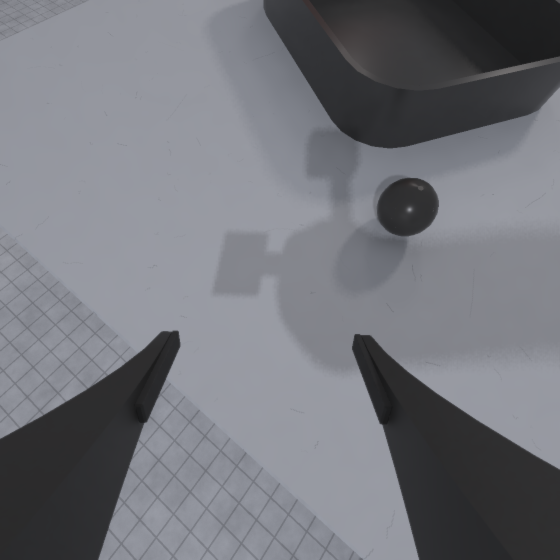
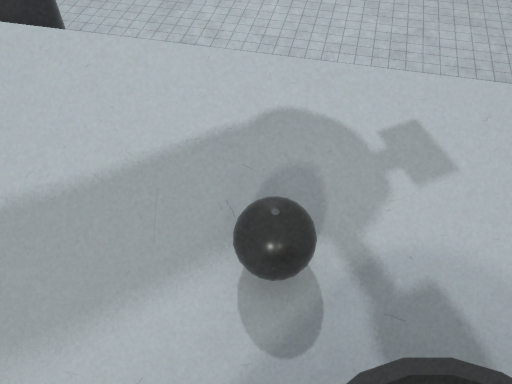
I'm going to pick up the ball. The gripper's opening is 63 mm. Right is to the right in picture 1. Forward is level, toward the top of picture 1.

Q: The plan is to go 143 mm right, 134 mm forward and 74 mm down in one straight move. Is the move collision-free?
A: No
